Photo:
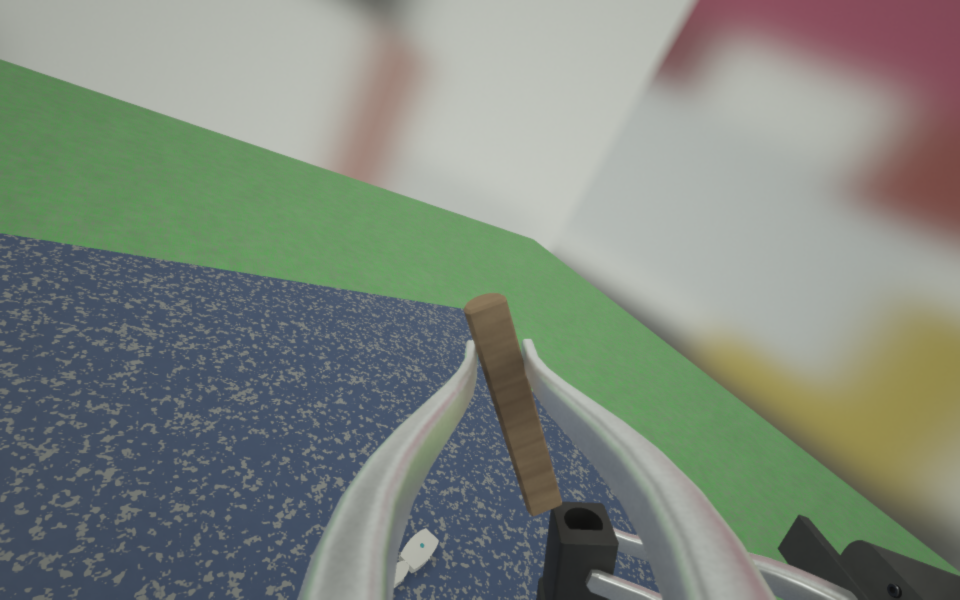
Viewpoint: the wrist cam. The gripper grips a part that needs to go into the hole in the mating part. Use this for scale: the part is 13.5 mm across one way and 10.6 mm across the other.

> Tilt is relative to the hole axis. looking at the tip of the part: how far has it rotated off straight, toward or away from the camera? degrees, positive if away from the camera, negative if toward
+11°

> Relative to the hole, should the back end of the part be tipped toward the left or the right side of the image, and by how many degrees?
Toward the right side, 16 degrees

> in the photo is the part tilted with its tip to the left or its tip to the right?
right

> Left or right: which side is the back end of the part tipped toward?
Left

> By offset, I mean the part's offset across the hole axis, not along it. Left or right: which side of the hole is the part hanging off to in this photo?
left

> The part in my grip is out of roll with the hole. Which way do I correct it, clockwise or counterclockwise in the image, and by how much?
Clockwise, by 12°.

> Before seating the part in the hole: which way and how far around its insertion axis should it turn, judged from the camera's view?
clockwise 12°

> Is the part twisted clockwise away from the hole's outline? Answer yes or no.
No
